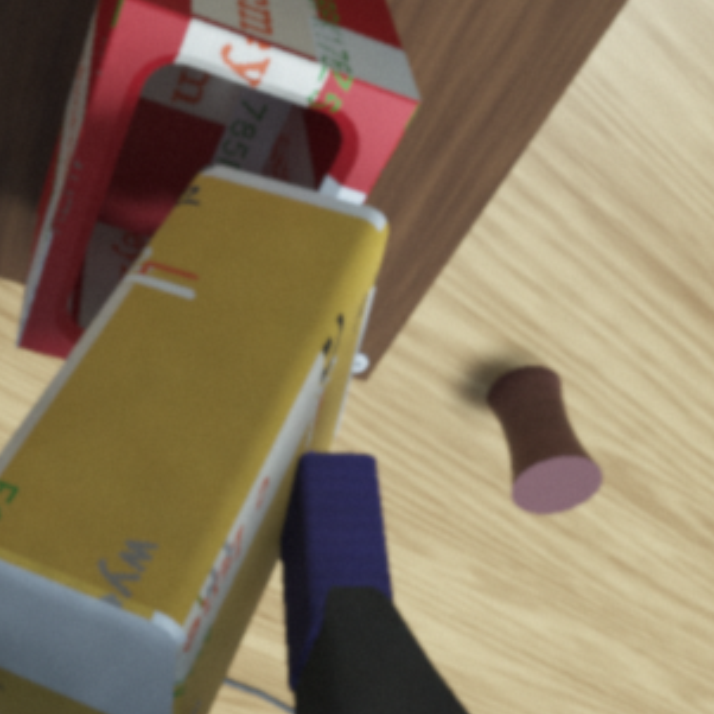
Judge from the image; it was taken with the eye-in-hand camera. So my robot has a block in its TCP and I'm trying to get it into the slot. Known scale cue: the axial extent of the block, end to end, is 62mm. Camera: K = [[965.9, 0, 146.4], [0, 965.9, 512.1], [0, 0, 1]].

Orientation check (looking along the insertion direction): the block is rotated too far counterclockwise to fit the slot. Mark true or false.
True

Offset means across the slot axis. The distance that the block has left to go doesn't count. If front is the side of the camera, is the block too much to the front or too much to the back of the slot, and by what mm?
Too much to the back, 4.2 mm.

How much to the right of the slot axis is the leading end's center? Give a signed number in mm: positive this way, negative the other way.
10.6

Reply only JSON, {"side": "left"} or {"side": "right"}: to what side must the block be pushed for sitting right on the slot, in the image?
{"side": "left"}

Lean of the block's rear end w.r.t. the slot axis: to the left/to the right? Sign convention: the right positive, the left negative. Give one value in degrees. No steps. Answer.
-24

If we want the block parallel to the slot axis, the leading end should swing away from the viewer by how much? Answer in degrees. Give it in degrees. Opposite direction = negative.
1

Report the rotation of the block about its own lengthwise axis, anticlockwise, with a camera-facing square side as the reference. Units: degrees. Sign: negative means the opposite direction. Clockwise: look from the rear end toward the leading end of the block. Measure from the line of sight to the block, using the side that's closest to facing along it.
16
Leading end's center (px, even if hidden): [275, 313]
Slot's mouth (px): [194, 240]
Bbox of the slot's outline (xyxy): [60, 59, 357, 376]
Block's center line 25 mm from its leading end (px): [205, 439]
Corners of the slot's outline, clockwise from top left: [153, 59], [357, 130], [225, 376], [60, 331]
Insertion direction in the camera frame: [0.02, -0.76, 0.65]
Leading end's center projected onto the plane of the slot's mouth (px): [269, 258]
